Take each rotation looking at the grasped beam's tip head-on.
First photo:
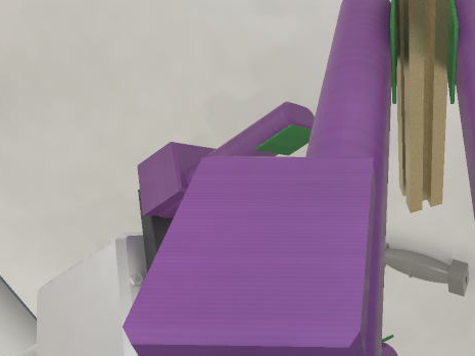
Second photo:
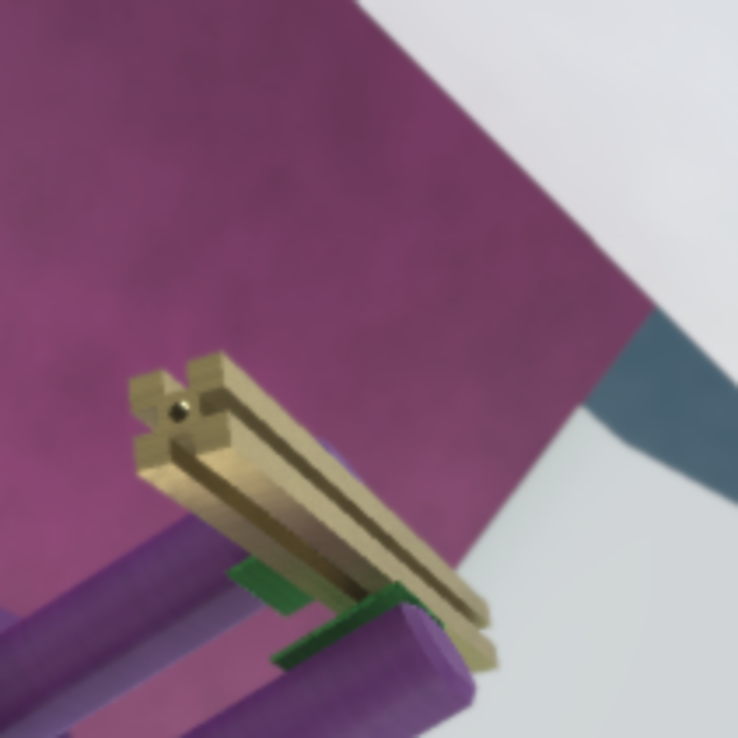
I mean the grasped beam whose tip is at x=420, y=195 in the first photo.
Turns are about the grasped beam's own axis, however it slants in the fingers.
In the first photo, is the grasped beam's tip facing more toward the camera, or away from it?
Away

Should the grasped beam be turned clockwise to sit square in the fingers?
No
